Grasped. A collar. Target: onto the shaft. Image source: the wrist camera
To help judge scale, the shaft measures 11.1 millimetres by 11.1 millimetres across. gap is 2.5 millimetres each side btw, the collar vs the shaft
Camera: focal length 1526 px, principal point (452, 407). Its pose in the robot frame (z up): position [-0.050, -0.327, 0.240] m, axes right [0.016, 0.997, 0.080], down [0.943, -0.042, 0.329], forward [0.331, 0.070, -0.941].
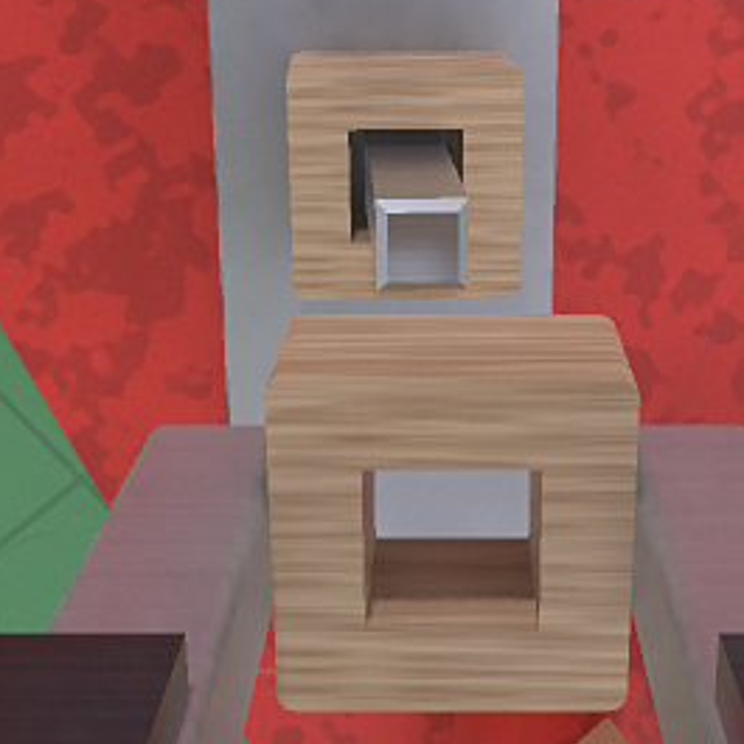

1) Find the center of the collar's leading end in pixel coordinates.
(452, 466)
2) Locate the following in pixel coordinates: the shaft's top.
(423, 247)
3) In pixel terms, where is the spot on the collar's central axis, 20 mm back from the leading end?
(452, 546)
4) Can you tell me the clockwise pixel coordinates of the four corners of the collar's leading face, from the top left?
(288, 314), (616, 314), (605, 609), (298, 609)
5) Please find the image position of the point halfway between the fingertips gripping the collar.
(452, 490)
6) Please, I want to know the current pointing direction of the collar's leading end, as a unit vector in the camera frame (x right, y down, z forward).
[0.00, -0.33, 0.94]
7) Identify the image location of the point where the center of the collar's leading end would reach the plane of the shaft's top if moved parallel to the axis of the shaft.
(432, 378)
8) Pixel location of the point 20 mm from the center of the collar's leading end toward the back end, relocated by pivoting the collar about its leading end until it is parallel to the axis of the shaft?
(469, 546)
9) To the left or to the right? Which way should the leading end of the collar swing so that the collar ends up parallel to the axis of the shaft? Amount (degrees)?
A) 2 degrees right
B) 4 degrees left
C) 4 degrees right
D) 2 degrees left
B
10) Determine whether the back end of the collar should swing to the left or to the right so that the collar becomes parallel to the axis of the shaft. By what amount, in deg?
right, 4 degrees
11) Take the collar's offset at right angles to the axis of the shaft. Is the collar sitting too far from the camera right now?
Yes
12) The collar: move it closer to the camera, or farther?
Closer
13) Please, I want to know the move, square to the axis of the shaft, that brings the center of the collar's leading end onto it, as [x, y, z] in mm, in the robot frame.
[-16.4, -0.8, 0.0]
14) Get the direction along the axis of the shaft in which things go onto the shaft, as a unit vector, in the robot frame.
[0.00, 0.00, -1.00]
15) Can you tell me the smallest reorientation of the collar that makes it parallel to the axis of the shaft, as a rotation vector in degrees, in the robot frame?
[-5, 0, 0]
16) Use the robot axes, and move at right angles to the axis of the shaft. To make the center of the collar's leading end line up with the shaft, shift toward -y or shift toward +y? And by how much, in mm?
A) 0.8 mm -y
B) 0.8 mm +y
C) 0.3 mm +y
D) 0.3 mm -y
A
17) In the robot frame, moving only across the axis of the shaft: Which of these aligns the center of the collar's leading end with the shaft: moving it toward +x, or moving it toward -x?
-x
